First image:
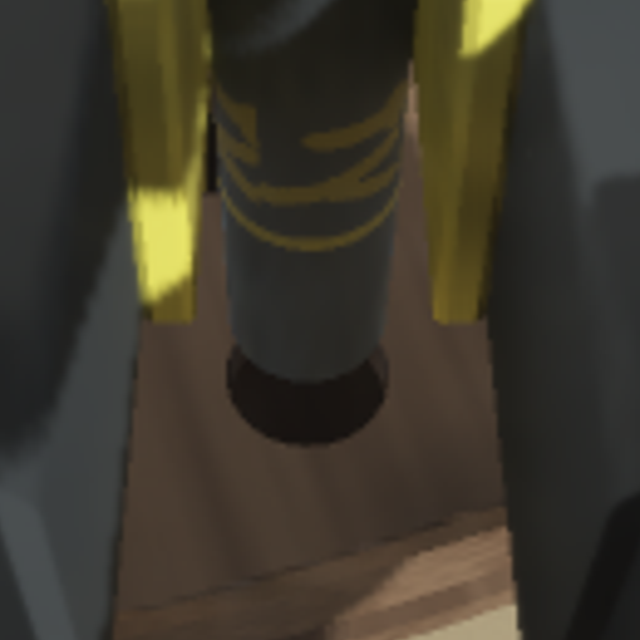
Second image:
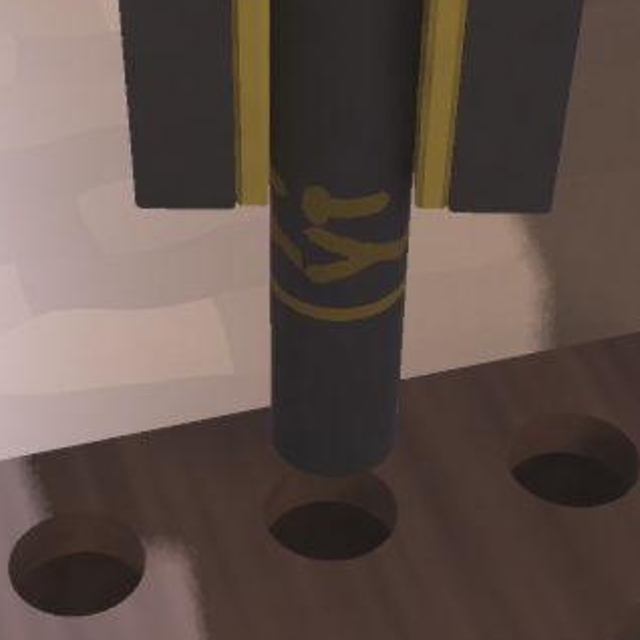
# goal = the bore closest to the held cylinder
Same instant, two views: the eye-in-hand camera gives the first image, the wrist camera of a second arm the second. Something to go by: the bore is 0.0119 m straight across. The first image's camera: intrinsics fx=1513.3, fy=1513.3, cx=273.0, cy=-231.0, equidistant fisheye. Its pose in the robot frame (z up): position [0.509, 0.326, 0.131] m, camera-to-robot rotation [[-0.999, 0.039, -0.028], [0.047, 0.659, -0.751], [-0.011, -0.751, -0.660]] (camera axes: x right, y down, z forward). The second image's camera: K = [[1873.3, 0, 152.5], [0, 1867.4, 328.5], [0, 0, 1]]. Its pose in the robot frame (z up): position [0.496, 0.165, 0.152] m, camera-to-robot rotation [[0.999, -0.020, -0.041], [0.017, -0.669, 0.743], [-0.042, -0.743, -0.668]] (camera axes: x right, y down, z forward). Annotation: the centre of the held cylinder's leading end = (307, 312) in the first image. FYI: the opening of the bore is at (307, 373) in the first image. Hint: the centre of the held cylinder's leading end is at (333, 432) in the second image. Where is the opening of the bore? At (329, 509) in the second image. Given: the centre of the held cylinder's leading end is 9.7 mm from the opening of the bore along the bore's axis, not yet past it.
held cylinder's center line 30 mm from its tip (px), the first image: (312, 39)
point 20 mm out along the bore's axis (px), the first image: (310, 234)
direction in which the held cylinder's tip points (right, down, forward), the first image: [0.01, 0.75, 0.66]
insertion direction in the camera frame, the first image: [0.01, 0.75, 0.66]
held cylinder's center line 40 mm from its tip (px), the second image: (345, 30)
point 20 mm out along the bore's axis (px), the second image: (335, 342)
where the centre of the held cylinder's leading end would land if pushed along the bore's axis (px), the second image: (330, 509)
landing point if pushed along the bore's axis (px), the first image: (306, 373)

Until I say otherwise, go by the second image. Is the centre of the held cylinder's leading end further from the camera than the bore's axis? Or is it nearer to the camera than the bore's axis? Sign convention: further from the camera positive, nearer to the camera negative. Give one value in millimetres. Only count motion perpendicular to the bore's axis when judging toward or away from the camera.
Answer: 0

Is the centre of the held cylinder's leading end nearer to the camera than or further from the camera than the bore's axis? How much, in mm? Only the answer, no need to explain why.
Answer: 0 mm
